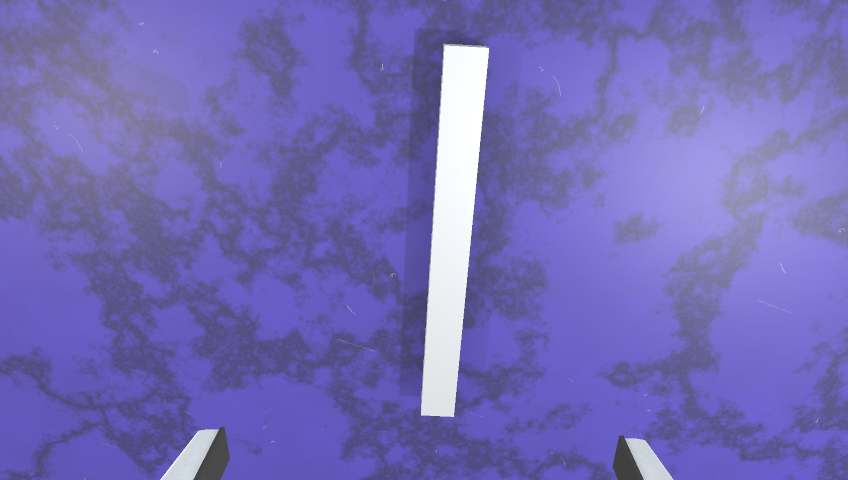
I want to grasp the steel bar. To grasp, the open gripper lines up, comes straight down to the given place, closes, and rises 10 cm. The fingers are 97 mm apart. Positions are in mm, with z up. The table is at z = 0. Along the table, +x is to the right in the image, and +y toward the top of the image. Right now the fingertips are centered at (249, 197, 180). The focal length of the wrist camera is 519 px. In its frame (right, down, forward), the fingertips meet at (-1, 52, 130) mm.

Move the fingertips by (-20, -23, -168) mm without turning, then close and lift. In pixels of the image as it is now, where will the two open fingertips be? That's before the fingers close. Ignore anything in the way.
(304, 250) and (476, 253)

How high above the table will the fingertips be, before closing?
12 mm

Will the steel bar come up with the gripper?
Yes

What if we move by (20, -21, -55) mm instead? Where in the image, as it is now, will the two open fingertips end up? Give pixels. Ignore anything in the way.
(343, 372) and (611, 378)

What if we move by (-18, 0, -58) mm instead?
(235, 318) and (510, 324)

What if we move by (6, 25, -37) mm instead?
(280, 284) and (608, 290)

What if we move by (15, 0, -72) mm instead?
(334, 299) and (591, 305)
